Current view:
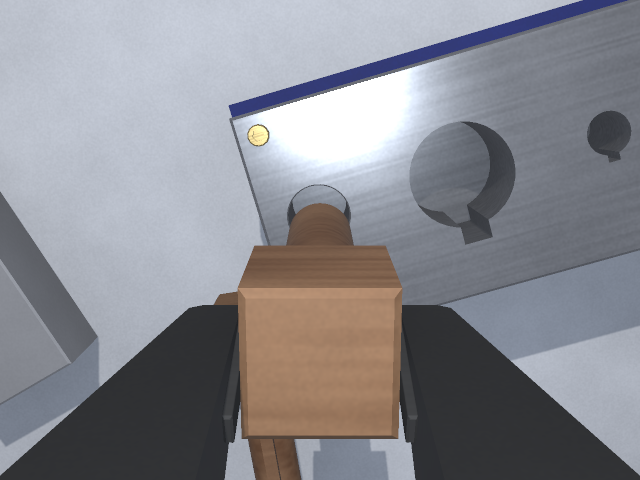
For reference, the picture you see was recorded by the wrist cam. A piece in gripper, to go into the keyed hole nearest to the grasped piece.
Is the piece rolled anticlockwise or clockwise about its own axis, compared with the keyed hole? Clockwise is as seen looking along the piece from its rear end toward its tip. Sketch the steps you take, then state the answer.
Across its tip, its midline runs from (292, 232) to (347, 232)
Matched to the keyed hole, that would run from (293, 240) to (346, 225)
So it's rolled about 16° clockwise
So: Clockwise
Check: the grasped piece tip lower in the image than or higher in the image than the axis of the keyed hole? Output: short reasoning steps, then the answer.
Tip at (319, 232), keyed hole at (318, 216)
Gap along the axis ≈ 2.4 mm
Pushed straight in, it lands at (320, 231)
Its miss has a component of 15.0 px toward the bottom of the picture
Scale that way ≈ 4.23 px/mm
Offset = 15.0 / 4.23 = 3.5 mm
So: Lower
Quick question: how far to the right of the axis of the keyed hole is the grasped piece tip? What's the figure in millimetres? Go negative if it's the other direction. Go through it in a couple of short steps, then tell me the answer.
Tip at (319, 232), keyed hole at (318, 216)
Gap along the axis ≈ 2.4 mm
Pushed straight in, it lands at (320, 231)
Its miss has a component of 1.1 px to the right
Scale that way ≈ 4.29 px/mm
Offset = 1.1 / 4.29 = 0.3 mm
So: 0.3
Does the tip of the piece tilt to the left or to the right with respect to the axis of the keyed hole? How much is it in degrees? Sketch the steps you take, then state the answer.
Tip at (319, 232)
50 mm back along its center line: (319, 296)
If it were straight, that would be at (318, 286)
The difference has a component of 1.1 px to the right
At about 6.17 px/mm, that's 1.1 / 6.17 = 0.2 mm
Its rear end leans asin(0.2 / 50) = 0° that way
So: 0 degrees
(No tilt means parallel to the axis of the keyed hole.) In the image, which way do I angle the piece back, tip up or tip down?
Tip down
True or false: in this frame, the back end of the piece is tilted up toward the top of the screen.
False
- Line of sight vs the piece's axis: 12 degrees
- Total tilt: 2 degrees
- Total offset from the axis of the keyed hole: 3.6 mm
